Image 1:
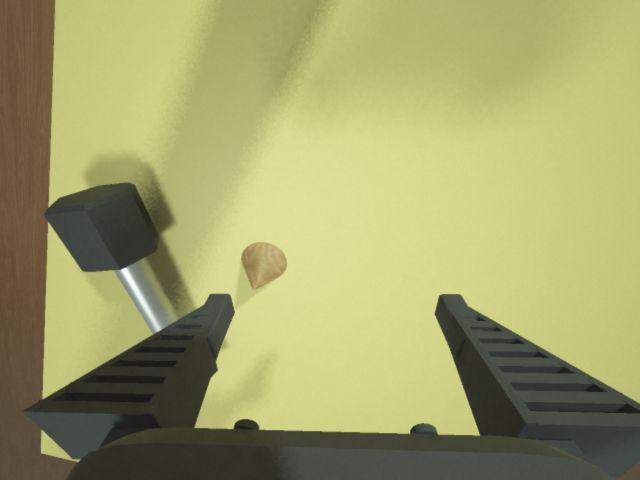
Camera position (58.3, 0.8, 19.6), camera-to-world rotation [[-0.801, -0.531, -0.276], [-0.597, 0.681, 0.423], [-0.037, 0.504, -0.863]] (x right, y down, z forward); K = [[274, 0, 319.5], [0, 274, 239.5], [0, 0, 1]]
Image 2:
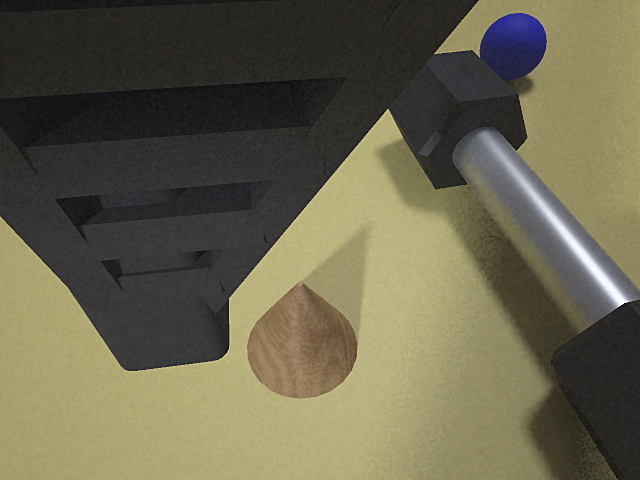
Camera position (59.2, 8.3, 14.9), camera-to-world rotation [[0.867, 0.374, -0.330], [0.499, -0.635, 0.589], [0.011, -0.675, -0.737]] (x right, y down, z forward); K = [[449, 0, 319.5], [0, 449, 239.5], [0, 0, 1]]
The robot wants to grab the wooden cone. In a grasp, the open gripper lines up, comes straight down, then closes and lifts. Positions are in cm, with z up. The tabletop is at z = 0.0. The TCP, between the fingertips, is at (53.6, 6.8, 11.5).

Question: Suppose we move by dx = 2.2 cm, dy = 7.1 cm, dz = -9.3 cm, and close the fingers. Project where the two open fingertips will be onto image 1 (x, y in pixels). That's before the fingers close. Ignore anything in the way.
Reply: (202, 259) and (304, 259)

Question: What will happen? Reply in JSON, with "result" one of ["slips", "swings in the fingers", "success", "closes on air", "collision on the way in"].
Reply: {"result": "closes on air"}

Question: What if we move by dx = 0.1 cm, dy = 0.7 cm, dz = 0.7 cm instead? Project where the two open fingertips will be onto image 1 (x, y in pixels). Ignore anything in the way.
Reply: (216, 325) and (424, 327)

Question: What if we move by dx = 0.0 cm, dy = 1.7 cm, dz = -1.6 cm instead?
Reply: (227, 301) and (396, 302)

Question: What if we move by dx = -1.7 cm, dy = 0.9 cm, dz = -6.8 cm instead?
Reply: (282, 250) and (407, 249)

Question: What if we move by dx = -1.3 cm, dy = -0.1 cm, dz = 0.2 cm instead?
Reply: (261, 319) and (462, 321)

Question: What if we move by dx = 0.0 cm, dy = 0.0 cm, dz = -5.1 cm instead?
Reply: (261, 239) and (405, 238)

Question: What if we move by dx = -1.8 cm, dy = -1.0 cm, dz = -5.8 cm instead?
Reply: (299, 238) and (438, 237)

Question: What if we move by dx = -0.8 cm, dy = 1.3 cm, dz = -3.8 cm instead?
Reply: (257, 275) and (405, 275)

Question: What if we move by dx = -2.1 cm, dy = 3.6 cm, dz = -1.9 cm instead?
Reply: (248, 336) and (398, 337)
